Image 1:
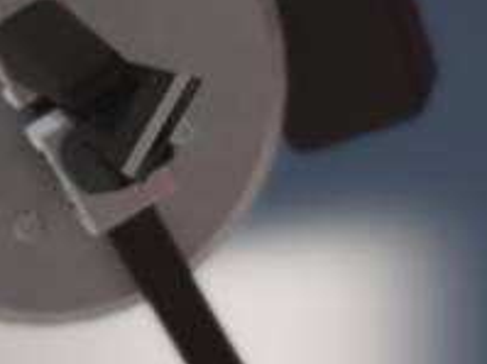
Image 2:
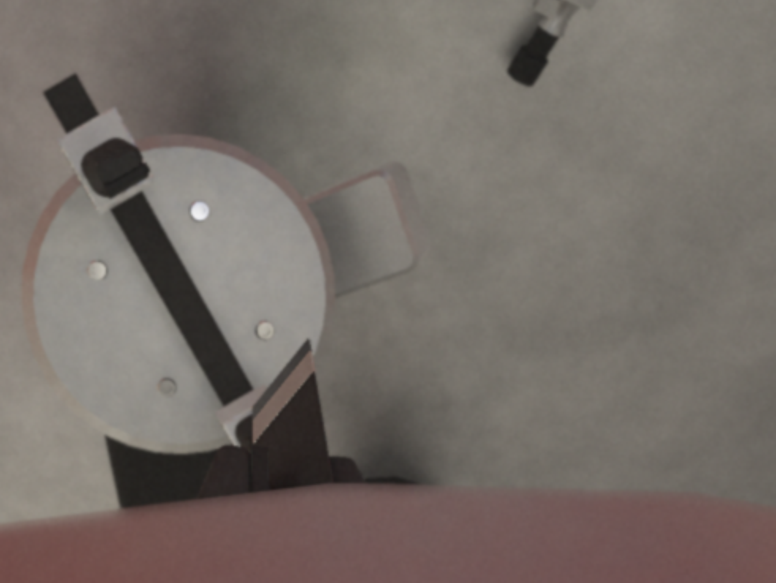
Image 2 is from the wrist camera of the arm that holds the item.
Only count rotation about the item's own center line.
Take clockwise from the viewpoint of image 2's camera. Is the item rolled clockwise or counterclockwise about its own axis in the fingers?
Clockwise
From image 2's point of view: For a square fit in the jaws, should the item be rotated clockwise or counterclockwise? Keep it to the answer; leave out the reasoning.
Counterclockwise
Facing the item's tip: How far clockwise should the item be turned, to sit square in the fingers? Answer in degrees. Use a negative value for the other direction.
+29.0
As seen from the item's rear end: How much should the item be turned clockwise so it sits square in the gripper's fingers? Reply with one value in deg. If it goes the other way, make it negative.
-29.0
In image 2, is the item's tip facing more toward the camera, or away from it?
Away
